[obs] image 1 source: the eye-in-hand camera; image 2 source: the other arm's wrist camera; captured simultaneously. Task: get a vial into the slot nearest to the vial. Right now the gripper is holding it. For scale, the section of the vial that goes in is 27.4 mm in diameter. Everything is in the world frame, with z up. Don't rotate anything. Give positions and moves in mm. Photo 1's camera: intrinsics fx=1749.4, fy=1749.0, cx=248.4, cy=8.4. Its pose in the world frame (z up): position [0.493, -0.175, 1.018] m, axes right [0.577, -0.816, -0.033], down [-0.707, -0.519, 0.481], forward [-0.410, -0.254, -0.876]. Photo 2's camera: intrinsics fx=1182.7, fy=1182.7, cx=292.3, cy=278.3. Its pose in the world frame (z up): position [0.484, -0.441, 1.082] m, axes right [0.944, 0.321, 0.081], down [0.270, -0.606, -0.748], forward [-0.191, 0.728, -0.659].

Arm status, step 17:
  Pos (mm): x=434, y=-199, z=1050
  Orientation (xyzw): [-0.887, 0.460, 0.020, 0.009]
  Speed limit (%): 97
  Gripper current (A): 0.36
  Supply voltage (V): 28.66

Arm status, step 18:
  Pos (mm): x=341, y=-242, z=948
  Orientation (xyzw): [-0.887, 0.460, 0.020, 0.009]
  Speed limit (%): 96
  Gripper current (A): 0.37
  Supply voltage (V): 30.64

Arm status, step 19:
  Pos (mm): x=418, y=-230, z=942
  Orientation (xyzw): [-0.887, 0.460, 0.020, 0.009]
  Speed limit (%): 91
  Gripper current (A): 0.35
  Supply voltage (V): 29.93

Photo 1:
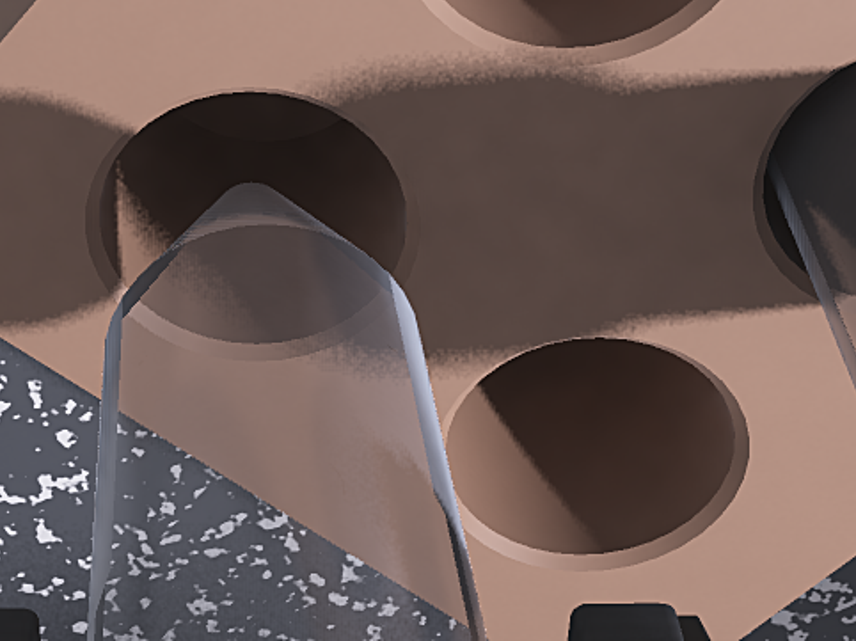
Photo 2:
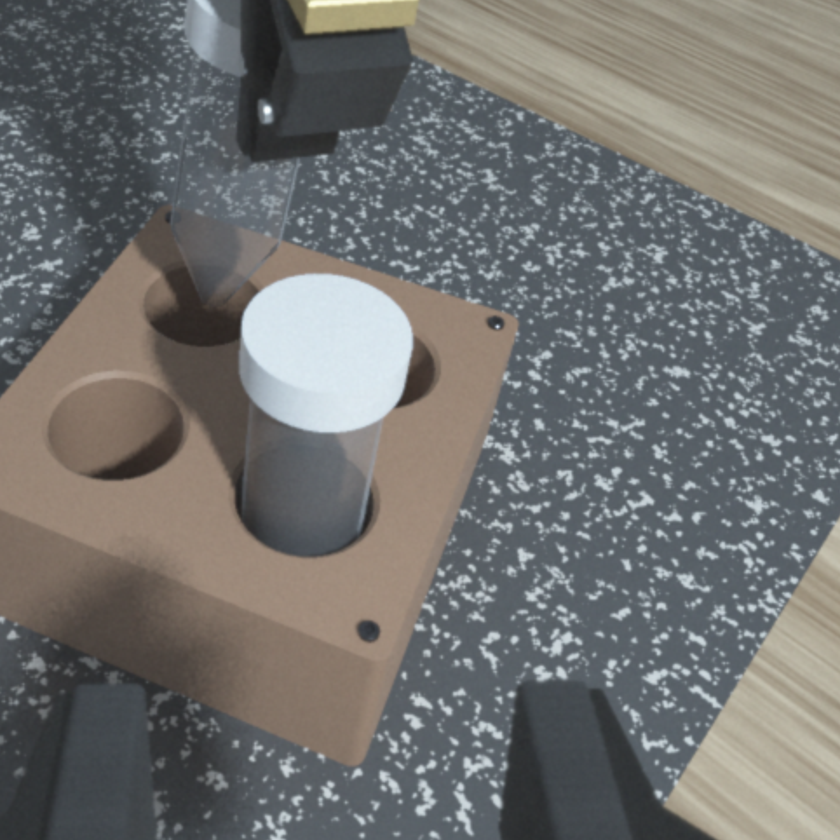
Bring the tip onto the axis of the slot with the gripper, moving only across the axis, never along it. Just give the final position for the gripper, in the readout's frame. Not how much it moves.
x=416, y=-232, z=942
